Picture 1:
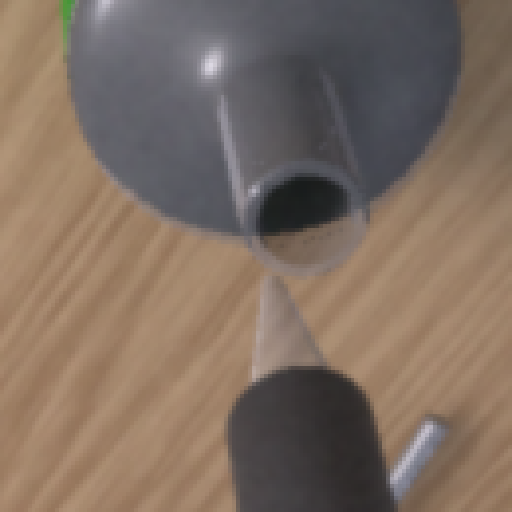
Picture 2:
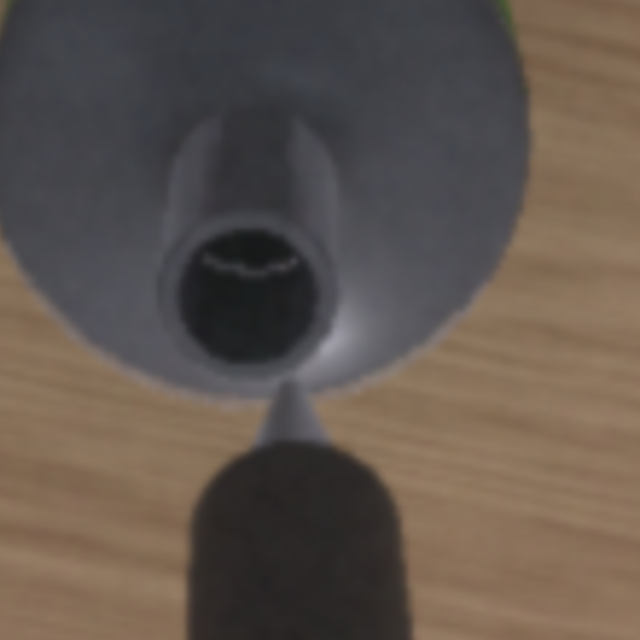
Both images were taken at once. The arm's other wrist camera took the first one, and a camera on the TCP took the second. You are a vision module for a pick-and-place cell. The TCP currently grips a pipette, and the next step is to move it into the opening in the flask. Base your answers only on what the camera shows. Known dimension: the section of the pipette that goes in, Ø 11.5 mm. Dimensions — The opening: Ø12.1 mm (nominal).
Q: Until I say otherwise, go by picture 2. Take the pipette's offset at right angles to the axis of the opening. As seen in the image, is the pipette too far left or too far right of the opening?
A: Too far right
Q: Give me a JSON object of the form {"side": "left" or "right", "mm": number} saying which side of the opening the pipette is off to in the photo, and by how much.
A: {"side": "right", "mm": 4}
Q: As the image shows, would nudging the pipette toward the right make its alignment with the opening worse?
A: Yes
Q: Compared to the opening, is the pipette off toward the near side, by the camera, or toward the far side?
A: Toward the far side, 4 mm.
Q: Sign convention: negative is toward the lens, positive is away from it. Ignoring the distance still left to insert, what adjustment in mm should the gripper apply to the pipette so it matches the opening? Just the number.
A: -4
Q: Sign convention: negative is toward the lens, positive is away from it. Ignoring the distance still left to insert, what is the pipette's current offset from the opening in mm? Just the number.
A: 4
